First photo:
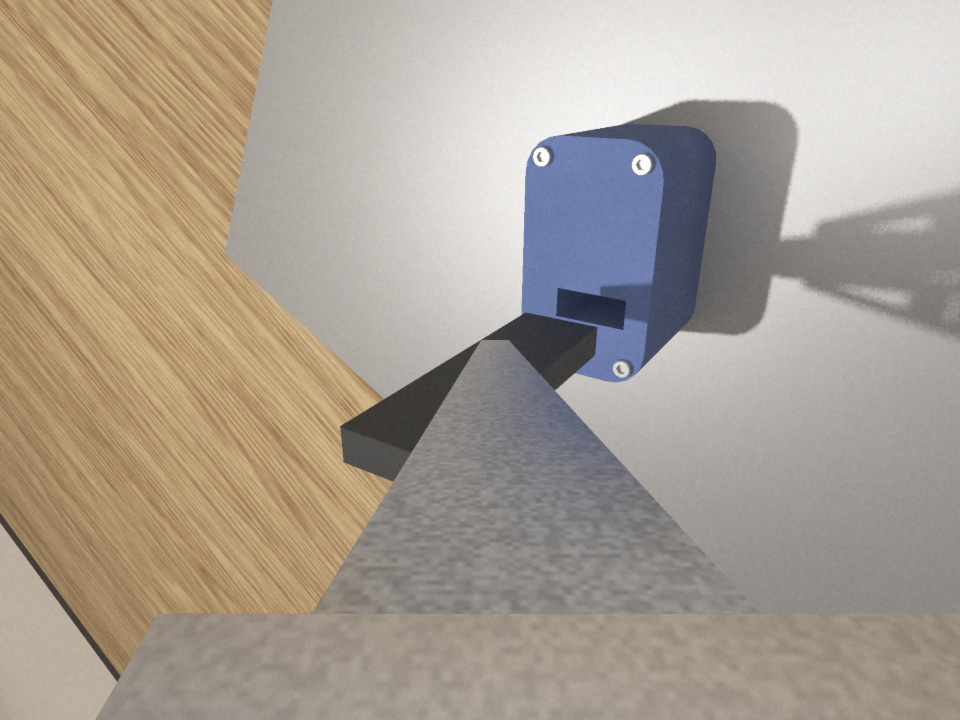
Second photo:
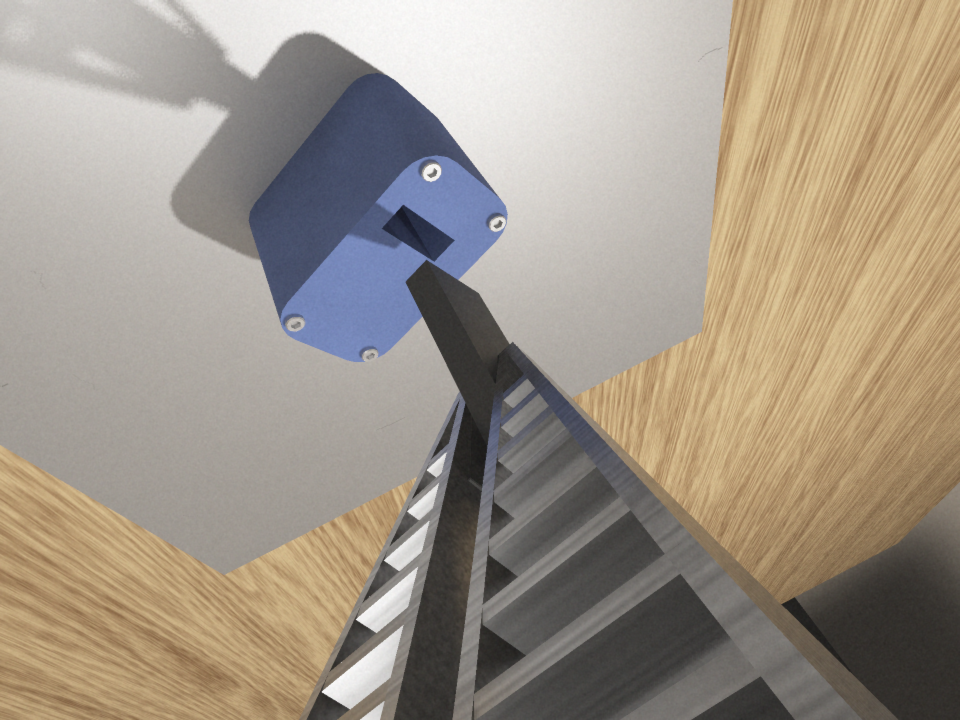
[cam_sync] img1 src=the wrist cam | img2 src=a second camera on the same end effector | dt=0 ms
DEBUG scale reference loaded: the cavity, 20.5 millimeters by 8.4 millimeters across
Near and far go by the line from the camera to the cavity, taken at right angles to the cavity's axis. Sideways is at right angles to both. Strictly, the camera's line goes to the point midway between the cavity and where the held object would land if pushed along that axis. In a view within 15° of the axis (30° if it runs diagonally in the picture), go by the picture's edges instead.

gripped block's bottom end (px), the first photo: [560, 333]
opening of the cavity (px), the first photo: [589, 308]
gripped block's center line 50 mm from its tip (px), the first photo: [446, 416]
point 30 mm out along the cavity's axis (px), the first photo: [538, 343]
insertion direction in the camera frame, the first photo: [0.55, -0.34, 0.76]
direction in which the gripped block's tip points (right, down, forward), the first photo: [0.53, -0.35, 0.78]
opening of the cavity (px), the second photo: [419, 234]
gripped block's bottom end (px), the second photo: [443, 287]
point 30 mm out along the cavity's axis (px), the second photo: [462, 307]
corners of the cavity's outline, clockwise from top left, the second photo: [403, 204], [454, 240], [434, 261], [381, 228]
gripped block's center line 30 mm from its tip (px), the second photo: [491, 374]
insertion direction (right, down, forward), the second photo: [-0.40, -0.69, 0.61]
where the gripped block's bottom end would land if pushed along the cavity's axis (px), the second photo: [411, 233]
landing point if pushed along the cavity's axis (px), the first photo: [597, 307]

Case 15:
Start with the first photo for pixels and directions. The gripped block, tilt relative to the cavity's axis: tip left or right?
left

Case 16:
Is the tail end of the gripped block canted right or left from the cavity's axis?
right

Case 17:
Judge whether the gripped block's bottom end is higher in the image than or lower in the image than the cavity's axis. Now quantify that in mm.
higher, 1 mm

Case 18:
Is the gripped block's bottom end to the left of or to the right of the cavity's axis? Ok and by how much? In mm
right, 2 mm

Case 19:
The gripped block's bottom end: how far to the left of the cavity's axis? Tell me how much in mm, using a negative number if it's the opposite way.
-2
